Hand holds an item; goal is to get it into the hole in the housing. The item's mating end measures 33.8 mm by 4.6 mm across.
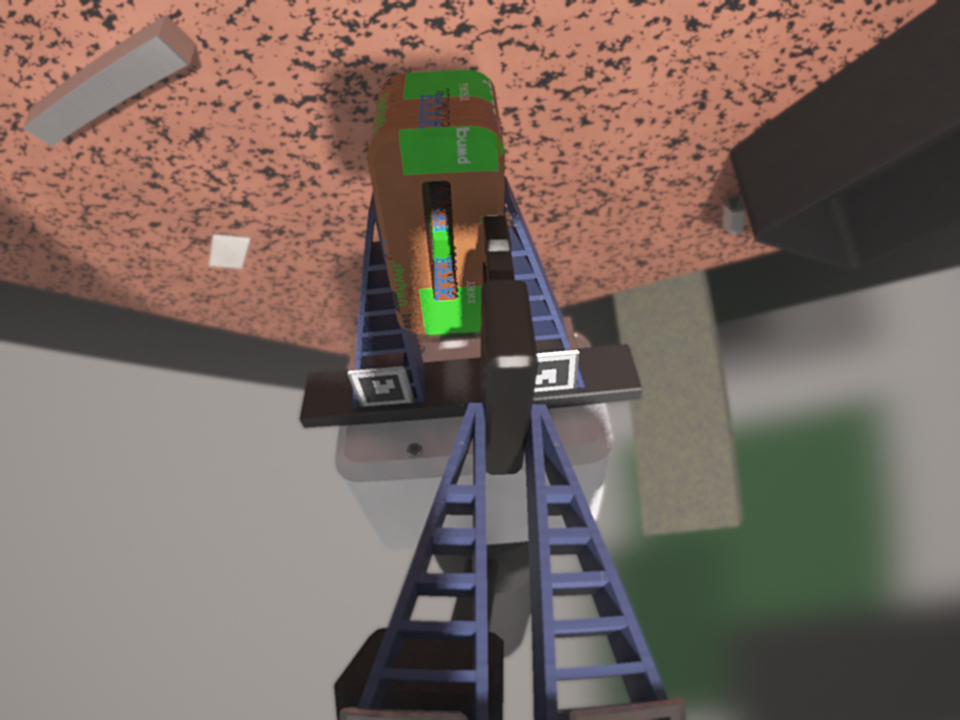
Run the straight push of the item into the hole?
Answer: No. Swing the item's tail end 3° away from the camera, pivoting on its leading end. Move the item 10.7 mm left and 5.3 mm toward the camera. Then slide it straight in.
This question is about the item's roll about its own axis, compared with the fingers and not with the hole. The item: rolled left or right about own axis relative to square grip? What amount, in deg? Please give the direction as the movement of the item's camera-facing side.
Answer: left, 3°
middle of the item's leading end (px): [493, 272]
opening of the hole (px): [440, 247]
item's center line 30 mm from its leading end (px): [504, 388]
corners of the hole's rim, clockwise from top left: [420, 181], [450, 180], [457, 300], [433, 301]
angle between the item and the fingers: 3°
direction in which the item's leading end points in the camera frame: [-0.05, -0.79, 0.61]
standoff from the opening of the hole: 3.0 mm
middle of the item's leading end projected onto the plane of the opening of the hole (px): [492, 262]
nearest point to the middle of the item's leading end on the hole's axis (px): [441, 257]
